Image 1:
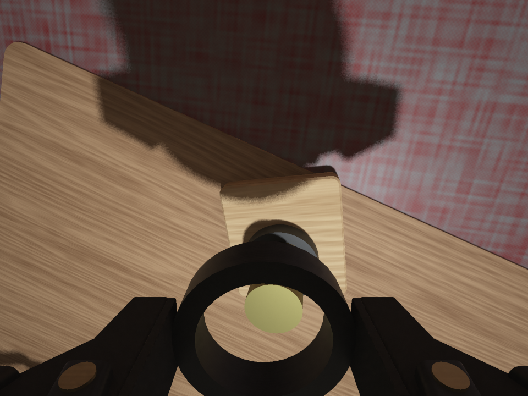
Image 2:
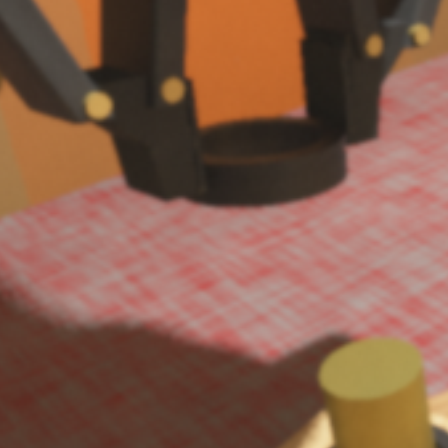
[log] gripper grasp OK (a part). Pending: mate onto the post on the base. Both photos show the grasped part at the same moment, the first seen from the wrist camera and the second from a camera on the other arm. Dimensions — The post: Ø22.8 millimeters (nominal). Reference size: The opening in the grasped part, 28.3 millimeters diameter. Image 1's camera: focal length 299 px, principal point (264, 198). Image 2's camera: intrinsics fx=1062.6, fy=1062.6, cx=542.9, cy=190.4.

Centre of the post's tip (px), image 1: (273, 309)
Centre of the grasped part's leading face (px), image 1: (263, 313)
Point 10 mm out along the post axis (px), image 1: (270, 328)
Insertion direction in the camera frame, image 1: [0.14, -0.32, 0.94]
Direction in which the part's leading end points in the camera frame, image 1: [0.00, -0.28, 0.96]
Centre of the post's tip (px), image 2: (371, 367)
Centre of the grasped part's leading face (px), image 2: (262, 179)
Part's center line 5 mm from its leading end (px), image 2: (260, 158)
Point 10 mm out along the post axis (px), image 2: (364, 329)
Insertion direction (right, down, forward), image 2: [0.07, 0.89, 0.45]
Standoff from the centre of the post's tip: 37.9 mm
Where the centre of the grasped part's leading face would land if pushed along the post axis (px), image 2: (292, 321)
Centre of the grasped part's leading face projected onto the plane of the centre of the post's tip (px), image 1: (278, 240)
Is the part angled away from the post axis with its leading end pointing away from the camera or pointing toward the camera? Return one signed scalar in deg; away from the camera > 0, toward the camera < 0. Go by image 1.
4
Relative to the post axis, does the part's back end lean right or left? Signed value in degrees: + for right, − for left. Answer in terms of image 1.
7
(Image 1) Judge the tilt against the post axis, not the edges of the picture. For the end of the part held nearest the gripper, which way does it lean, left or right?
right
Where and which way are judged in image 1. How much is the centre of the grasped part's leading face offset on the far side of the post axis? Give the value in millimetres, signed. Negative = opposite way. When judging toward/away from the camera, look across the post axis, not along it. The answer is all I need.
-29.8
